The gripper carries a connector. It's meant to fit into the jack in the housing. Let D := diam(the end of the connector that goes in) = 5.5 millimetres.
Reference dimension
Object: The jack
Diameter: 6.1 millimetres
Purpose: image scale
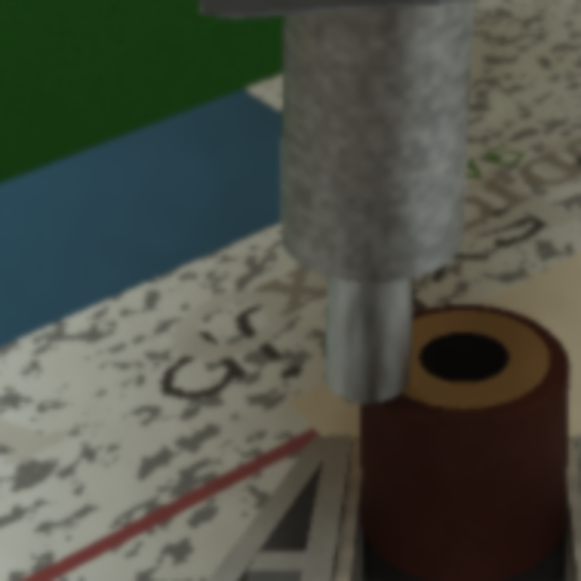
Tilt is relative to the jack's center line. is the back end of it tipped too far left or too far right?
right

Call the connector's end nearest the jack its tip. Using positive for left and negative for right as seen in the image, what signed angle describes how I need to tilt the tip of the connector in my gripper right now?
-2.5°

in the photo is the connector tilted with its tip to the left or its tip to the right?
left

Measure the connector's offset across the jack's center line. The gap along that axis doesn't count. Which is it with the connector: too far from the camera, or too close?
Too close to the camera, 3.8 mm.

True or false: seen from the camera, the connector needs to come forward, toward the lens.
False

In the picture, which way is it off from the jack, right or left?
left

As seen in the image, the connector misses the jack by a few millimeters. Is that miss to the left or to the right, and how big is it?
To the left, 6.4 mm

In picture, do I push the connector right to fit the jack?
Yes
